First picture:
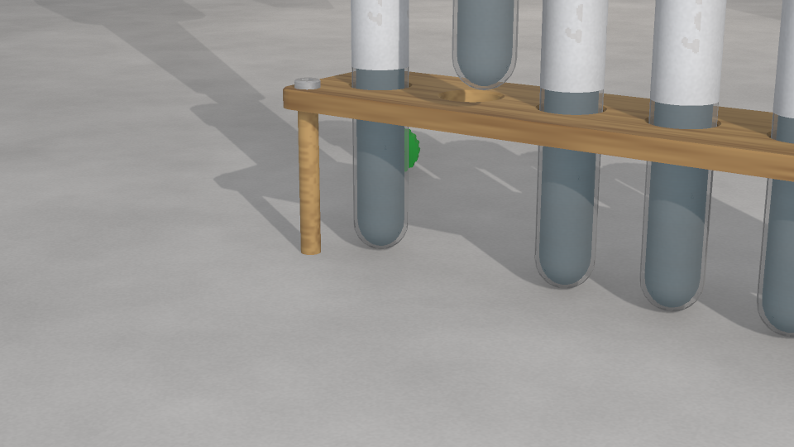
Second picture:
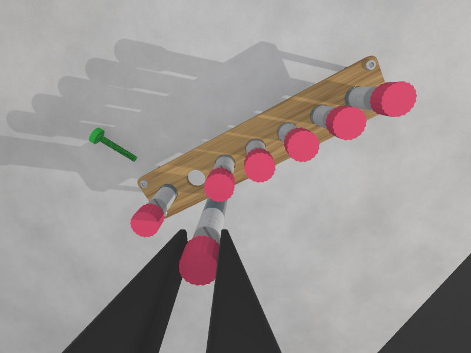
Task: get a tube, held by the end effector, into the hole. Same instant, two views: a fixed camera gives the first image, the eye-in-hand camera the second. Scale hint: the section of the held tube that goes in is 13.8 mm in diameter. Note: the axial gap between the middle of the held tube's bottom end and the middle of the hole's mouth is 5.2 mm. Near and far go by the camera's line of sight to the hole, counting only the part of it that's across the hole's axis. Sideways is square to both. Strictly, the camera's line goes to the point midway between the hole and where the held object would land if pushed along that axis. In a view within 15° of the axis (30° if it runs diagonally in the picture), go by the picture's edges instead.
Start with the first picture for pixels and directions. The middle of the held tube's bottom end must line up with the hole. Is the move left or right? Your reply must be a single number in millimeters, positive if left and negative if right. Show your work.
Tip at (483, 89), hole at (470, 95)
Gap along the axis ≈ 5.2 mm
Pushed straight in, it lands at (483, 112)
Its miss has a component of 12.6 px right
Scale that way ≈ 4.51 px/mm
Offset = 12.6 / 4.51 = 2.8 mm
Answer: 2.8
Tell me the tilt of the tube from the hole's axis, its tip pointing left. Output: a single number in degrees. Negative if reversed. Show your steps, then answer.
Tip at (483, 89)
10 mm back along its center line: (484, 41)
If it were straight, that would be at (484, 41)
The difference has a component of 0.3 px right
At about 4.76 px/mm, that's 0.3 / 4.76 = 0.1 mm
Its back end leans asin(0.1 / 10) = 1° that way, so its tip points left
Answer: 1
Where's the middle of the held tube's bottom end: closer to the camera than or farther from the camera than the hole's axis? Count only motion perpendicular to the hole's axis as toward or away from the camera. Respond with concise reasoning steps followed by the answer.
The first picture: tip at (483, 89), hole at (470, 95)
The second picture: tip at (219, 191), hole at (196, 178)
Let g be the gap along the axis, d the offset away from the first picture's camera, and s the offset to the right in the first picture
s ≈ 2.8 mm
In the first picture it looks 1.5 mm out along the axis: 0.98 g + 0.18 d = 1.5
In the second picture it looks 20.3 mm across the axis (right is positive): -1.0 d + 0.02 s = 20.3
Solving: g = 5.2 mm, d = -20.2 mm
Answer: closer
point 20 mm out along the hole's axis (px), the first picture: (472, 8)
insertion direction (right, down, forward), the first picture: [0.00, 0.96, 0.28]
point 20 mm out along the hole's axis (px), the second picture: (191, 188)
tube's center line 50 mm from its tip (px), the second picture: (211, 221)
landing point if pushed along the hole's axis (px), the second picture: (220, 188)
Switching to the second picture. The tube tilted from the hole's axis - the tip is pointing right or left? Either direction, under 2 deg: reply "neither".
neither
